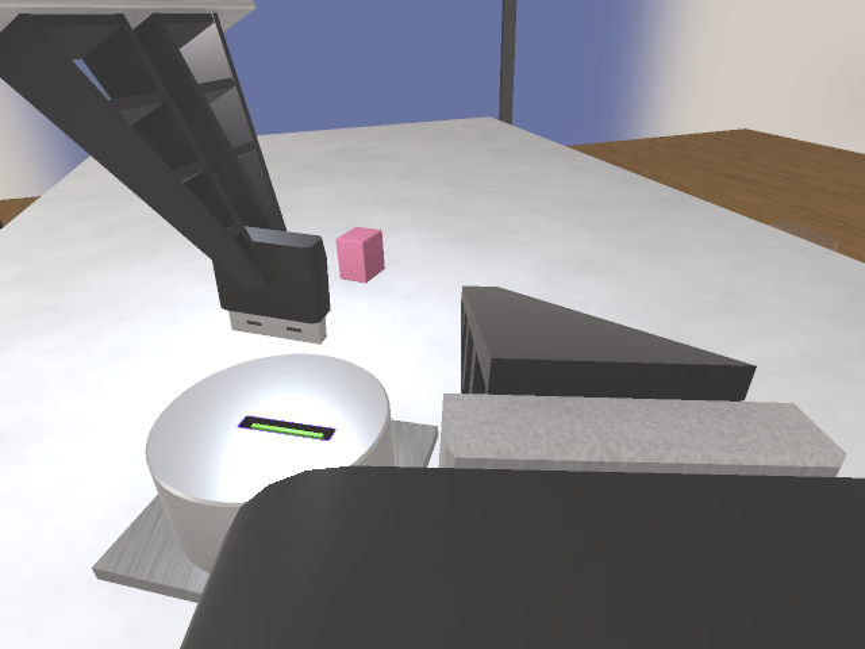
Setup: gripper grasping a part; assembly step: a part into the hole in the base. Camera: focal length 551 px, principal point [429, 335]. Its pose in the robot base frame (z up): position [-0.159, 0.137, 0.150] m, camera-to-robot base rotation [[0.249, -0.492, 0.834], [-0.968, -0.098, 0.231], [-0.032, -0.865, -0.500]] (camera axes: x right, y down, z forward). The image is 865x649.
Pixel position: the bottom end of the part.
[279, 333]
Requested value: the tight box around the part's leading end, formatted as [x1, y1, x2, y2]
[231, 322, 327, 345]
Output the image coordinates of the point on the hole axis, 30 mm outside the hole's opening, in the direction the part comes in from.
[269, 347]
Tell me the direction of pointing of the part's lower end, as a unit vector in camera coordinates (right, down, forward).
[-0.03, 0.86, 0.52]
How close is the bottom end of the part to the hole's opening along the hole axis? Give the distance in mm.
25 mm
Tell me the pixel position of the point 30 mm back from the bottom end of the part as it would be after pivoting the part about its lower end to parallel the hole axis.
[261, 244]
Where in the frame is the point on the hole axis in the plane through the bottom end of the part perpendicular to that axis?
[272, 360]
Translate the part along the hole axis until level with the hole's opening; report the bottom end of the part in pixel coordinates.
[291, 397]
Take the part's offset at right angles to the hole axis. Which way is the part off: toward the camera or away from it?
Away from the camera, 16 mm.
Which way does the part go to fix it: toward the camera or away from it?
Toward the camera, 16 mm.
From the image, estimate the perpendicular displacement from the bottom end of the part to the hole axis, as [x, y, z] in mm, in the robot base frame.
[-15.2, -5.8, 0.0]
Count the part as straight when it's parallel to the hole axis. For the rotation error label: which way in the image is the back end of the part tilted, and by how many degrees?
Right, 3°
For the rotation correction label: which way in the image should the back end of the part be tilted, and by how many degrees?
Left, 3°
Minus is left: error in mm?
4 mm
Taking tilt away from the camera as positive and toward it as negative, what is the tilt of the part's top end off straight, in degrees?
-2°
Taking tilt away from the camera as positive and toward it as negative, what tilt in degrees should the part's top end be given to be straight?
+2°
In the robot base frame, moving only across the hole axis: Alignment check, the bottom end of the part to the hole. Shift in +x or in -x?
-x
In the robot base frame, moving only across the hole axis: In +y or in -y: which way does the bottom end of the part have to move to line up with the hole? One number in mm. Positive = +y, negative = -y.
-6
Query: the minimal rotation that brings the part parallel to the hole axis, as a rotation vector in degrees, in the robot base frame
[-4, 0, 0]
